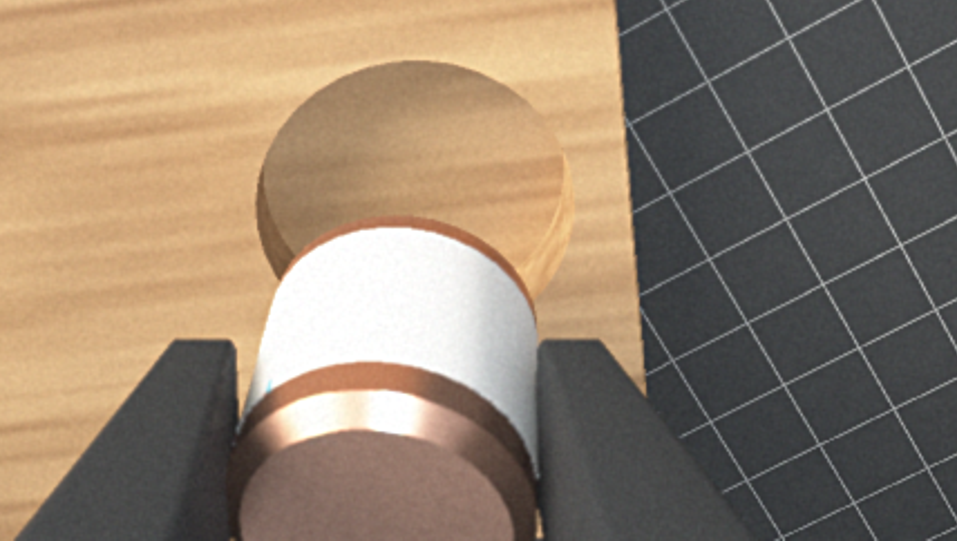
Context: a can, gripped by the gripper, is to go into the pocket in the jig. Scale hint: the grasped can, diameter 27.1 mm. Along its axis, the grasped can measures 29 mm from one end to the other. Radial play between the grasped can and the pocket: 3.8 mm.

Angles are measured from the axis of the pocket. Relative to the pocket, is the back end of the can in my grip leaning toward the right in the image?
No
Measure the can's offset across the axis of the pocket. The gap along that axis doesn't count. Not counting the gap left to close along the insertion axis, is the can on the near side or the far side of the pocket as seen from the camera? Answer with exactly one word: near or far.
far
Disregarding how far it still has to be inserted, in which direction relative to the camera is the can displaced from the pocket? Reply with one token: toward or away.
away
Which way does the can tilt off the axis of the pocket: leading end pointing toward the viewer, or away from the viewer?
toward
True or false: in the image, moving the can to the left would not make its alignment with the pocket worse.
False
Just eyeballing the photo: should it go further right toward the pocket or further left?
It should go further right.
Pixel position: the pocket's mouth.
(415, 210)
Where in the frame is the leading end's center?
(406, 313)
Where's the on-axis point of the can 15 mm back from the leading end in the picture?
(392, 415)
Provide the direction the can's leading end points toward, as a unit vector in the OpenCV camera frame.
[0.10, -0.42, 0.90]
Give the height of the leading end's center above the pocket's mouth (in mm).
9
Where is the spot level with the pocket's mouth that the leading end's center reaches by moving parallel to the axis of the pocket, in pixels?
(405, 270)
